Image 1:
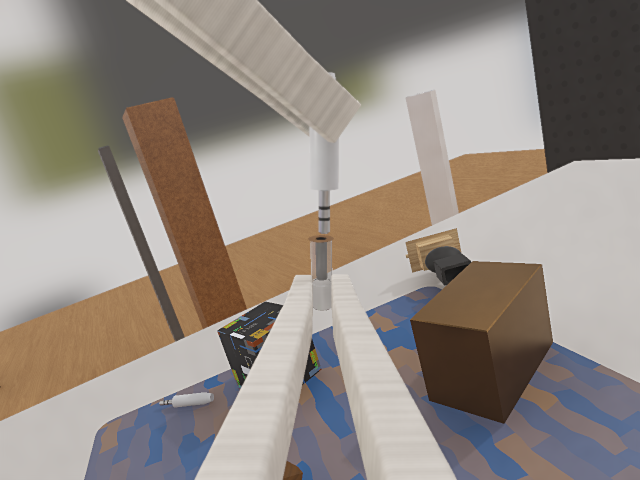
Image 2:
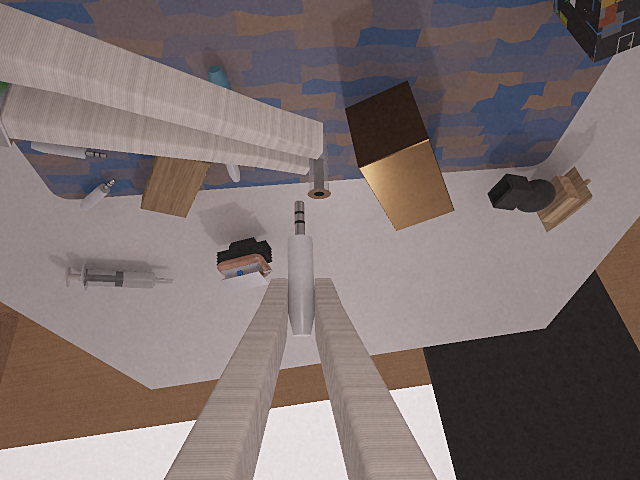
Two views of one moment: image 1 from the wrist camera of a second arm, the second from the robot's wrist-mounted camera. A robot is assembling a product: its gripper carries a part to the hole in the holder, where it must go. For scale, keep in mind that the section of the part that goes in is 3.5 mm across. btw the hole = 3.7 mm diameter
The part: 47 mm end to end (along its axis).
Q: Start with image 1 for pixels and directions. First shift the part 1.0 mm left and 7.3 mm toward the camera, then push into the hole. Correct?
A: Not yet. That move goes the wrong way. Move the part 1.0 mm left and 7.3 mm away from the camera. Then guide it straight in.
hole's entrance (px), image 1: (321, 238)
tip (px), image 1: (324, 233)
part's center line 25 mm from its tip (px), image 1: (324, 151)
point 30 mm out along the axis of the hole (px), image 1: (319, 145)
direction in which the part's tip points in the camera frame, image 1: [0.00, 0.97, 0.25]
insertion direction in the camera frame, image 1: [0.02, 0.96, 0.28]
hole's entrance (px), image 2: (319, 193)
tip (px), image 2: (299, 201)
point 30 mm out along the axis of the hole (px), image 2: (321, 273)
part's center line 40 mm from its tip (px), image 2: (301, 314)
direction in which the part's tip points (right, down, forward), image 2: [-0.03, -0.94, 0.33]
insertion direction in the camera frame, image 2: [-0.02, -0.93, 0.36]
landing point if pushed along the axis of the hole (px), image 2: (299, 192)
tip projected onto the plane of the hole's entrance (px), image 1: (324, 245)
